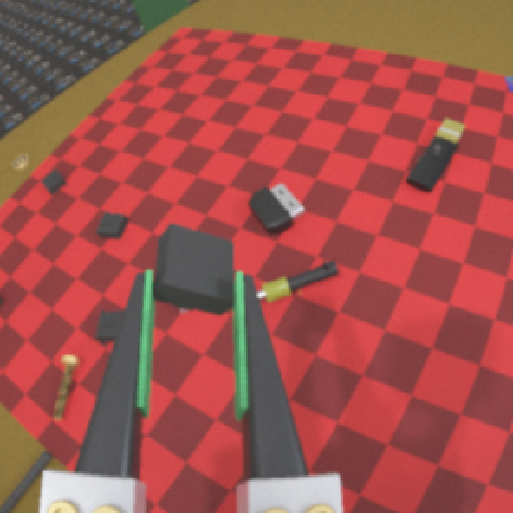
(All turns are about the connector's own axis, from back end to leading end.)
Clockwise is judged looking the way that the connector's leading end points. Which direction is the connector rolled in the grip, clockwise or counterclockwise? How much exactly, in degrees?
Clockwise, 25 degrees
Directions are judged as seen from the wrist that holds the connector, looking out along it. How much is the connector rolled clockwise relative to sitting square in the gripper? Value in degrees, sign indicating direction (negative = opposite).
+25
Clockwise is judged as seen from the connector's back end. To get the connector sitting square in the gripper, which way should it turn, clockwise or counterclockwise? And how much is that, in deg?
Counterclockwise, 25 degrees
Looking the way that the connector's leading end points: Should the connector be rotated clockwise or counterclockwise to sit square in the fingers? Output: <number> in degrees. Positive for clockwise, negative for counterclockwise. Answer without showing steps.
-25
